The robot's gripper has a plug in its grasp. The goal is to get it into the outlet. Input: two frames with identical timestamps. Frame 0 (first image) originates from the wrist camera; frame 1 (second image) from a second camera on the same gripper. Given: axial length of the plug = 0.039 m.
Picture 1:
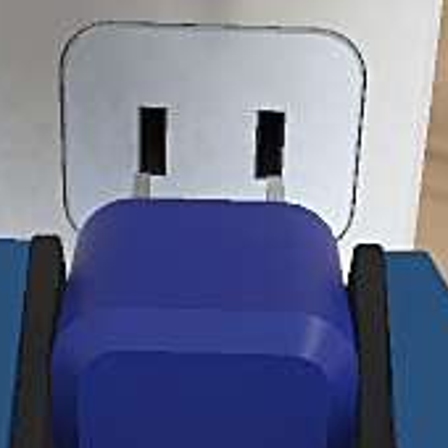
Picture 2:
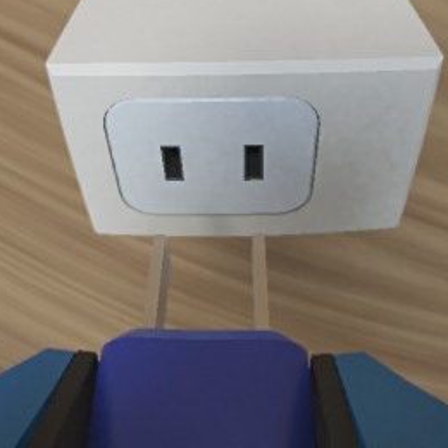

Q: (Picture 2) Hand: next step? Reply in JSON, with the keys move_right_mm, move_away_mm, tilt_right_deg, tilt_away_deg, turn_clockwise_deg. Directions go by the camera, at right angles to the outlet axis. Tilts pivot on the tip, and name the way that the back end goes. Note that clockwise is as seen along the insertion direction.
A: {"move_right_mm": -0.1, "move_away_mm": 0.0, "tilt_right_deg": 0, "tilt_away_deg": 0, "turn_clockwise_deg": 0}
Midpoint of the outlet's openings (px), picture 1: (211, 143)
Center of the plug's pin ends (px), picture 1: (208, 203)
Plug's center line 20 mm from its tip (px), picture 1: (206, 300)
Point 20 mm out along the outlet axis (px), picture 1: (208, 220)
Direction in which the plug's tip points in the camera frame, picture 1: [0.00, -0.52, 0.85]
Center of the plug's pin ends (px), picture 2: (210, 246)
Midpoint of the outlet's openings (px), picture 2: (212, 163)
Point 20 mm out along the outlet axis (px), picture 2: (208, 270)
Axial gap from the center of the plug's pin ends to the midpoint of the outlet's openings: 16.1 mm
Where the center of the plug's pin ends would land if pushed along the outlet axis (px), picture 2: (213, 163)
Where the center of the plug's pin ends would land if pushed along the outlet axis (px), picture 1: (210, 143)
